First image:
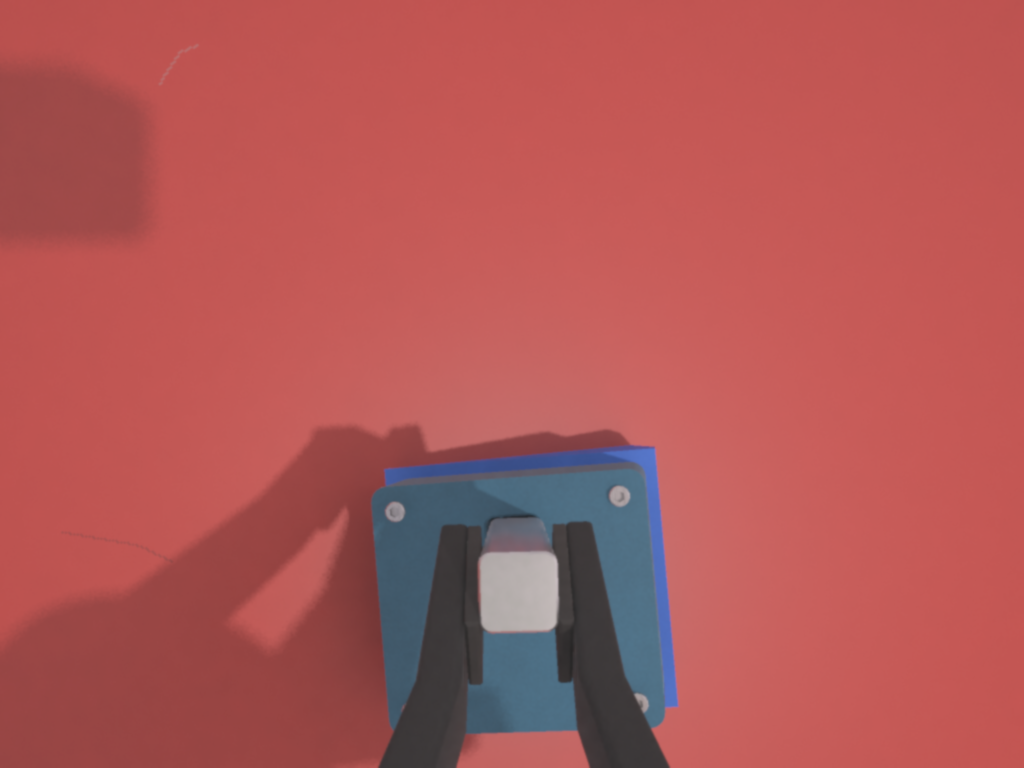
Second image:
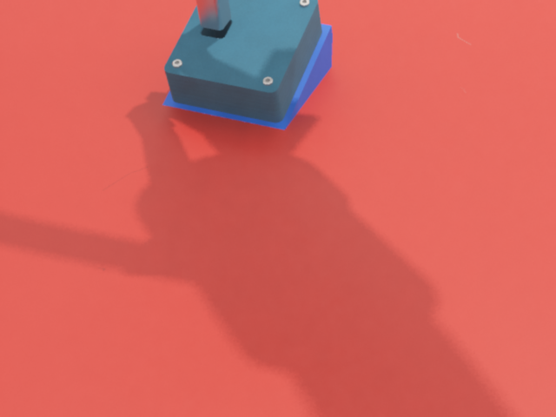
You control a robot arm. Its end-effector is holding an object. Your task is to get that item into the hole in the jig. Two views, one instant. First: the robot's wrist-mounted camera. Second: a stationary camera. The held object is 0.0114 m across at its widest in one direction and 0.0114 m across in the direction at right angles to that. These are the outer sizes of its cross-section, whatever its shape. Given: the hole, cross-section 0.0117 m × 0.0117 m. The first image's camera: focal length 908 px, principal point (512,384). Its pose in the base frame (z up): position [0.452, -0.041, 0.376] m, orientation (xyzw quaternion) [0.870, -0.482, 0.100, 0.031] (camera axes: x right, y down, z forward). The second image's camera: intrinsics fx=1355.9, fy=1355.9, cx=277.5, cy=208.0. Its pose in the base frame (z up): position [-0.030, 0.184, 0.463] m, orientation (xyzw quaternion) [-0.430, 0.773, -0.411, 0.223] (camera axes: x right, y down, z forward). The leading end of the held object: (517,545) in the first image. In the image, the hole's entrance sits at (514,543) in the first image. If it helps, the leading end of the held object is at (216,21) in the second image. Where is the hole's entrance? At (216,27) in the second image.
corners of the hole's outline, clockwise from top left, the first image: (485,518), (538,514), (543,569), (489,572)
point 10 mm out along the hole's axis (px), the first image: (506,551)
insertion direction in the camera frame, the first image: [0.15, 0.01, 0.99]
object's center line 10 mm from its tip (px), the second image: (213,3)
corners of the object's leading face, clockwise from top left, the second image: (210,12), (232,16), (221,31), (199,27)
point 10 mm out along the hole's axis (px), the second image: (212,11)
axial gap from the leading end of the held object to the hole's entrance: 2 mm
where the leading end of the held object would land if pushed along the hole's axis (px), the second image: (216,25)
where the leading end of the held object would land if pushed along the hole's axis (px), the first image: (518,543)

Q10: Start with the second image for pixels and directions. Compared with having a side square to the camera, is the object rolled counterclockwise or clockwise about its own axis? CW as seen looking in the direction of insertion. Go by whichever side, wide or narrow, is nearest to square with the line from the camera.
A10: clockwise

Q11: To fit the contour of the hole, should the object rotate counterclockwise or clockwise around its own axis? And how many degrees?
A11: counterclockwise, 3°

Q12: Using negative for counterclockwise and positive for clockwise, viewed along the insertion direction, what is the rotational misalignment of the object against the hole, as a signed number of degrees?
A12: +3°

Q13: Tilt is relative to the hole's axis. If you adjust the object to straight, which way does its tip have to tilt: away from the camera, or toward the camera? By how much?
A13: Away from the camera, 9 degrees

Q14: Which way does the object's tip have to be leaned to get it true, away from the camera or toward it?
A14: Away

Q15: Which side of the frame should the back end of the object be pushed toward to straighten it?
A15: Left

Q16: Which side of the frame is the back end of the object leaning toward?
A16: Right

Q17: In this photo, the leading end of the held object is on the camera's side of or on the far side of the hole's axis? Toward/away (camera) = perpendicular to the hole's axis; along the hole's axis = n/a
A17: far side

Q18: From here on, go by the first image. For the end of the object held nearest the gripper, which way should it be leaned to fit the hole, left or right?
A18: left
